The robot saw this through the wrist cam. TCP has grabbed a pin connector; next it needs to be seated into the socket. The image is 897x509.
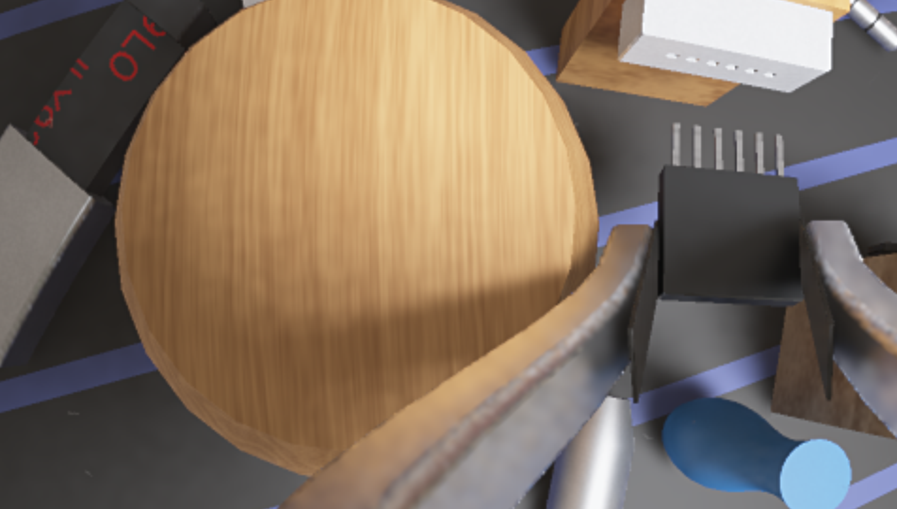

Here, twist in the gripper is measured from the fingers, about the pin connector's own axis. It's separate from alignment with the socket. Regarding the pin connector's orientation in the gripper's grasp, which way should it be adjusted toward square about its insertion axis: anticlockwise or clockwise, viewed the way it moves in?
Anticlockwise
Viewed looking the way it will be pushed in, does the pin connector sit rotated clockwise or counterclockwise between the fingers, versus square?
clockwise
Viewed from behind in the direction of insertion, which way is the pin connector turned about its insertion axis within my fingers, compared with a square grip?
Clockwise
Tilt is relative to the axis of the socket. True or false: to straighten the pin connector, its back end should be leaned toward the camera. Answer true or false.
false
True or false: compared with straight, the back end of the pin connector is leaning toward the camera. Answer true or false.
true
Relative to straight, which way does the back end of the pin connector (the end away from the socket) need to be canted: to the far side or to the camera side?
Far side
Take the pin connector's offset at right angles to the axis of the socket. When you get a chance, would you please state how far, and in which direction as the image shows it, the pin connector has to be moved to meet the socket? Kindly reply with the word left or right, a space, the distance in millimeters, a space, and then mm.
left 2 mm
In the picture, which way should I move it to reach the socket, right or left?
left
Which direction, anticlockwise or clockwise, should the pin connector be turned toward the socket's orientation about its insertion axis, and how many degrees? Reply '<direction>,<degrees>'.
clockwise,5
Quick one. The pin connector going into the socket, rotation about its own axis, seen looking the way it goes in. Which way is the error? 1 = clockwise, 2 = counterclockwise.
2
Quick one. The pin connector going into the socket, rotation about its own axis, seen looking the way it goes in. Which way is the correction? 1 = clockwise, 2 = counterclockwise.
1
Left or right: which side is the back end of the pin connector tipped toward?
Right
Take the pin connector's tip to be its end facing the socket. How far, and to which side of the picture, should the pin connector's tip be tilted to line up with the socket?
4° to the right
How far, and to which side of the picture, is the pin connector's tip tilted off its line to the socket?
4° to the left
